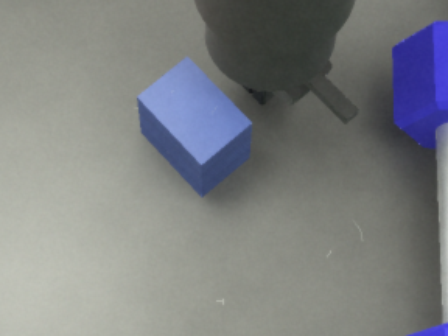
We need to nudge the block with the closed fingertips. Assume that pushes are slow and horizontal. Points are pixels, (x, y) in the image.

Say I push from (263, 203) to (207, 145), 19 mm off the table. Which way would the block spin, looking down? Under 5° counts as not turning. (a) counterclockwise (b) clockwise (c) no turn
c
